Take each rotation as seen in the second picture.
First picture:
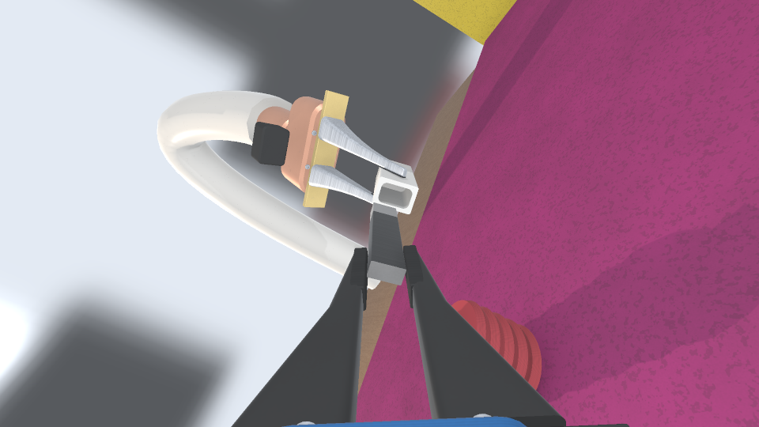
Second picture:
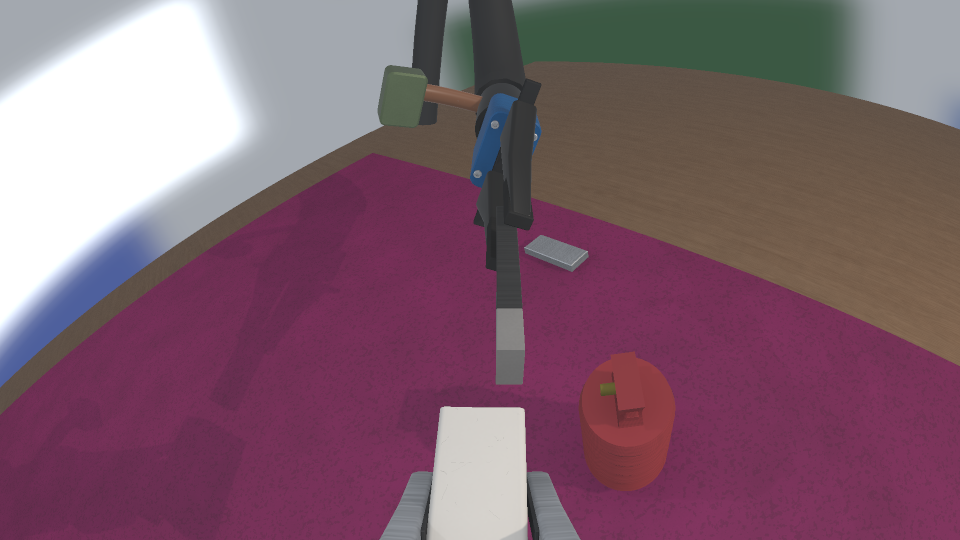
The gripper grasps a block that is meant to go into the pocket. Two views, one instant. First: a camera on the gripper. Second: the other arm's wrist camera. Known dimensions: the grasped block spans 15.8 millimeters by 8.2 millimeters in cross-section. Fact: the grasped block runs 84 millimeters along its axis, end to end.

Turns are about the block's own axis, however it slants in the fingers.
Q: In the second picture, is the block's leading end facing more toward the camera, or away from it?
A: Toward
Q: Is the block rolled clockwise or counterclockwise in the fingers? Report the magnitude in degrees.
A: 19° counterclockwise
